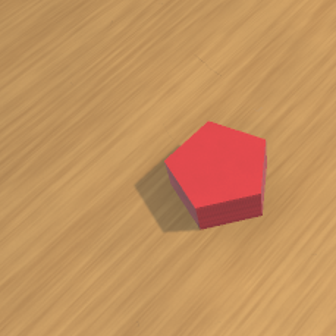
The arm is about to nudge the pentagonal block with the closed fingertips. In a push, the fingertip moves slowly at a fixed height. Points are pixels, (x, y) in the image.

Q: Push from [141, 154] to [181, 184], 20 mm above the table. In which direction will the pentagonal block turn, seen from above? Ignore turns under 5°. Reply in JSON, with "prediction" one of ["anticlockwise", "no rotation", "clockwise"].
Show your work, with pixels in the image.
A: In the image, it goes mostly right.
The center of mass is at [221, 175]. Projected to the push's height, it's at [219, 168].
The push's line passes below the center of mass.
Pushing right, below the center of mass, turns it counterclockwise.
Answer: {"prediction": "anticlockwise"}
